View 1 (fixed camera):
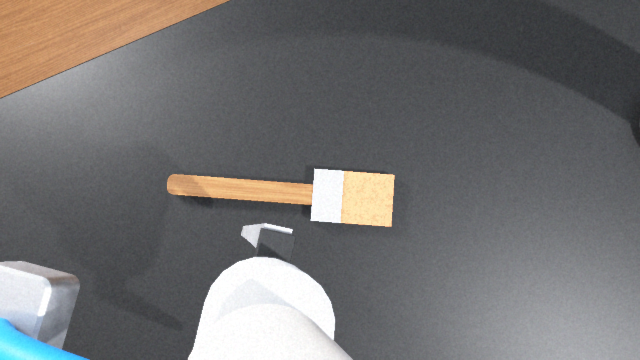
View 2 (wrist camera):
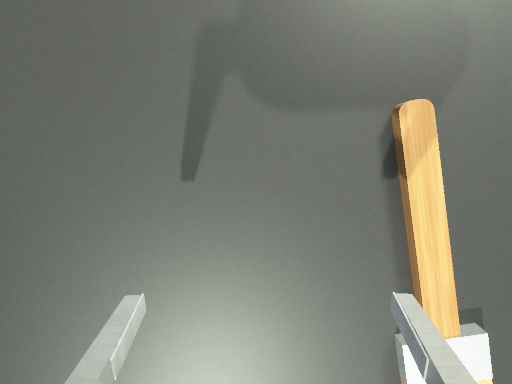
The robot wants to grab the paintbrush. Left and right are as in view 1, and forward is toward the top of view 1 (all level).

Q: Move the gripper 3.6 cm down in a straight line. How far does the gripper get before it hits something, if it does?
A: All the way
